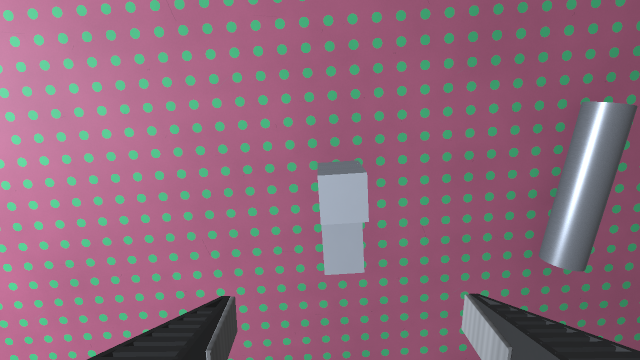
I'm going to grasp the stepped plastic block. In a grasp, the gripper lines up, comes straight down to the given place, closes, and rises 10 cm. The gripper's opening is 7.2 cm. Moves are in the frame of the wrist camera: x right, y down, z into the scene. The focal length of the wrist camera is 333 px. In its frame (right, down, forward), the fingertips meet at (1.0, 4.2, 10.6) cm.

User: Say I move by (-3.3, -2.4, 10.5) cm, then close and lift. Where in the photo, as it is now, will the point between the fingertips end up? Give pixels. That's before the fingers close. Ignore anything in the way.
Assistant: (282, 209)

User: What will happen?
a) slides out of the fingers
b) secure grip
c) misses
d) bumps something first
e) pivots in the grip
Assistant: d
